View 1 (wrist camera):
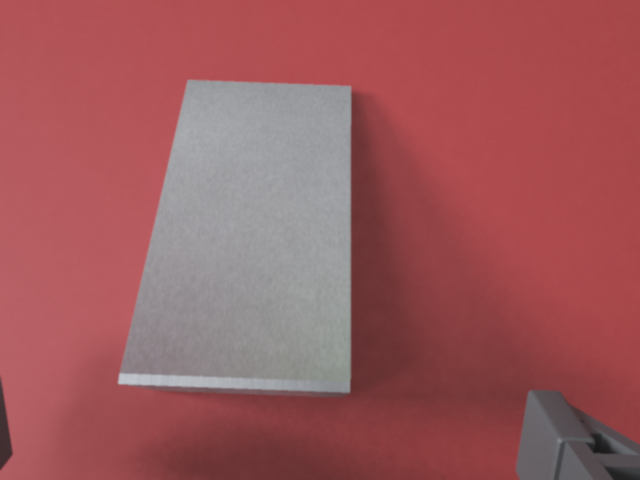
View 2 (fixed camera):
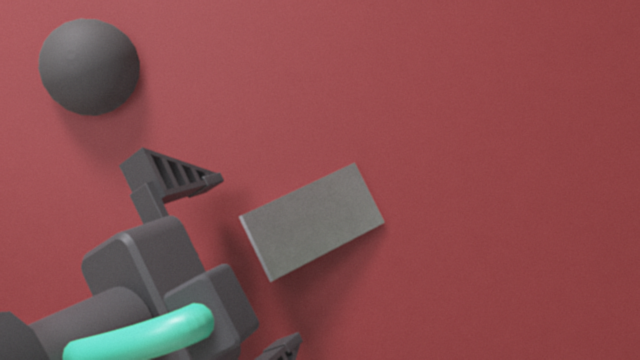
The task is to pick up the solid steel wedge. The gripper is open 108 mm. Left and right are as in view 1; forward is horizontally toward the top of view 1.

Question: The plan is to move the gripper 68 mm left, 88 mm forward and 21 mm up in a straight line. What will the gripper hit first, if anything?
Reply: Nothing
